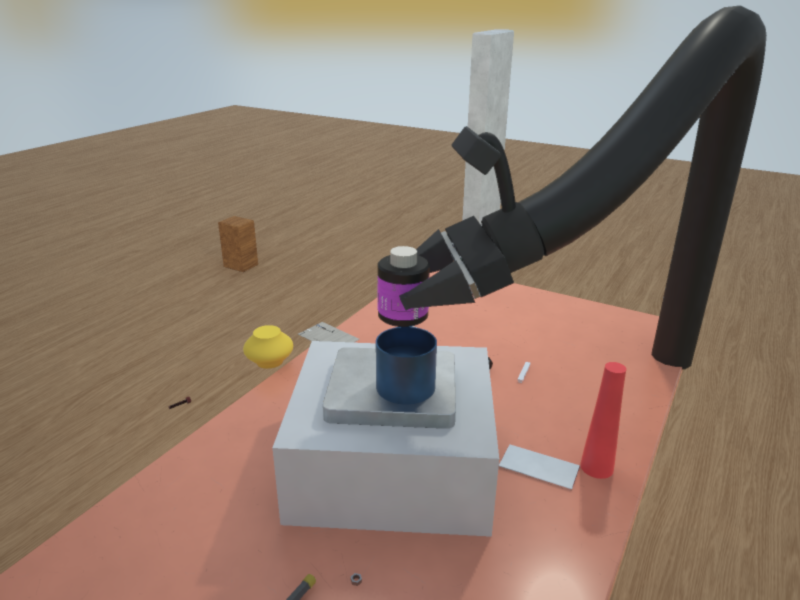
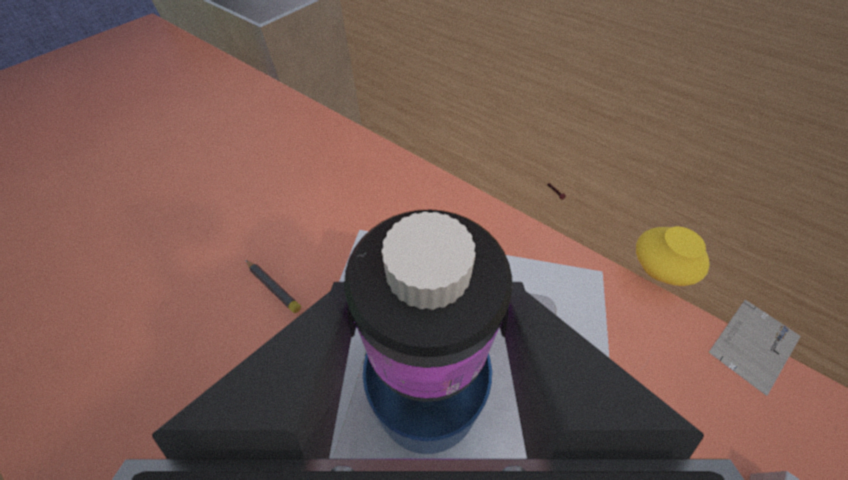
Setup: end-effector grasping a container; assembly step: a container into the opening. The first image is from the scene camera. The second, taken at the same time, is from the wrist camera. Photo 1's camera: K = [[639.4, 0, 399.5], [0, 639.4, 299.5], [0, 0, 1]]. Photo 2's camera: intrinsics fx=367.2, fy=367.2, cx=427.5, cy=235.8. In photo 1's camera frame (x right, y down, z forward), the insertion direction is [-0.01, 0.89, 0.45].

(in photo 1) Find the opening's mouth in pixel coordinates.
[406, 341]
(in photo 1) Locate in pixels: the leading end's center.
[403, 315]
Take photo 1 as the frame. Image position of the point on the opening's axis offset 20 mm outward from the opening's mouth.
[406, 324]
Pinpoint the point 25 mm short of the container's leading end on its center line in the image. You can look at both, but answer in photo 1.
[403, 293]
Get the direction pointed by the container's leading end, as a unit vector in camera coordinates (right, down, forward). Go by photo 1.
[-0.01, 0.90, 0.45]
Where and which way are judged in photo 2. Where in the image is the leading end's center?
[427, 338]
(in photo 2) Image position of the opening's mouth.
[427, 367]
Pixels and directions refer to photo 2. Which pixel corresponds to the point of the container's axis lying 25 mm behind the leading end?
[427, 315]
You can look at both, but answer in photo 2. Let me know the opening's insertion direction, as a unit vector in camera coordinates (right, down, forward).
[0.00, 0.58, 0.81]
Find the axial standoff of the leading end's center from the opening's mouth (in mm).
30
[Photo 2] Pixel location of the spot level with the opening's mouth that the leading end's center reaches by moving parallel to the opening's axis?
[427, 360]
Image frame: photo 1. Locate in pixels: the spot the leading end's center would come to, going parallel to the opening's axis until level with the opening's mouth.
[402, 341]
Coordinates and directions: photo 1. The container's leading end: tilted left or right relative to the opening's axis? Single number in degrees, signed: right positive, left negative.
0
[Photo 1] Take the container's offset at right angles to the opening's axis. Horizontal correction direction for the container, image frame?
right
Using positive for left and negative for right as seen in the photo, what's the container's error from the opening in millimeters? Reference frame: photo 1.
+4 mm
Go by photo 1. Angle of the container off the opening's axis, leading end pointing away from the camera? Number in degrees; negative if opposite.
0
